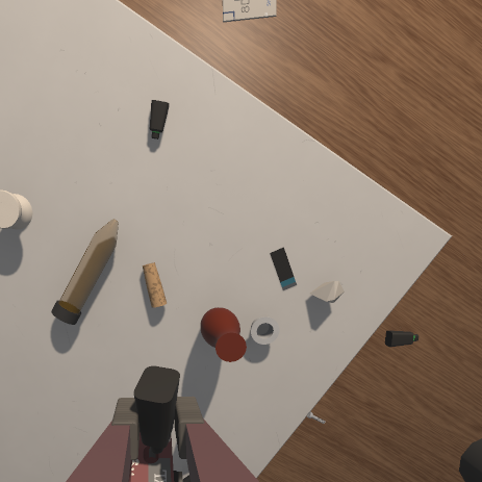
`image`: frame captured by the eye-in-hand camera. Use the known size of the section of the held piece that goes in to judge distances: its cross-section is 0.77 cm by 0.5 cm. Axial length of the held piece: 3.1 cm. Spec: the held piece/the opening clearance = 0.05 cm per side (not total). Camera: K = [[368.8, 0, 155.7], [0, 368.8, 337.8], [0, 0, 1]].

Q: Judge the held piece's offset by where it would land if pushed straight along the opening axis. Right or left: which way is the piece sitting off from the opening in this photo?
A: right
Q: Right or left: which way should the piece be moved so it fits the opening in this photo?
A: left
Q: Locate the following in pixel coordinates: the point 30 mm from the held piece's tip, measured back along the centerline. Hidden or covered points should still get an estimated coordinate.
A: (157, 385)
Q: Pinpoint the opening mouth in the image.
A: (151, 454)
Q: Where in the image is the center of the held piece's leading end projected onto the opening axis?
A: (150, 446)
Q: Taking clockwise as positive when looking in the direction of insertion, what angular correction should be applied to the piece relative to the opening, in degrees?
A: -17°
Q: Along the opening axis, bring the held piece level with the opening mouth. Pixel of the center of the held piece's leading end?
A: (157, 453)
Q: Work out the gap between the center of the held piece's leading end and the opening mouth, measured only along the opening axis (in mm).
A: 4.5 mm
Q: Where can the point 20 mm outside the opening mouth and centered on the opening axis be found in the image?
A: (150, 416)
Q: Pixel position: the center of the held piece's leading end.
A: (157, 446)
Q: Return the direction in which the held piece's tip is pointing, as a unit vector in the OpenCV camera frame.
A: [0.00, 0.83, 0.55]
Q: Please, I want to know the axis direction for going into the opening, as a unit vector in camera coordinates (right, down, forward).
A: [0.01, 0.84, 0.55]
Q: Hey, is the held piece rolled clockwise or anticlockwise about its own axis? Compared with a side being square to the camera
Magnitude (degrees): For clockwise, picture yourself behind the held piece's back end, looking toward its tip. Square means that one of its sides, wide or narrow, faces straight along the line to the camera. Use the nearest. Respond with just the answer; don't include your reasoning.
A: Clockwise, 16°
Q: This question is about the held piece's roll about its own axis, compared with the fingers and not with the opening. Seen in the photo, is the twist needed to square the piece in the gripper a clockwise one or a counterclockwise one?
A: It's a counterclockwise twist.
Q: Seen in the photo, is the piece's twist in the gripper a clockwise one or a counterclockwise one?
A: It's a clockwise twist.
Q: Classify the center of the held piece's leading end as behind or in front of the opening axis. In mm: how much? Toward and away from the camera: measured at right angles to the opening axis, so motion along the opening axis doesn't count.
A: Behind, 0.1 mm
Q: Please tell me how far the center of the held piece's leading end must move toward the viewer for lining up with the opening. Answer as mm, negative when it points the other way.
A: 0.1
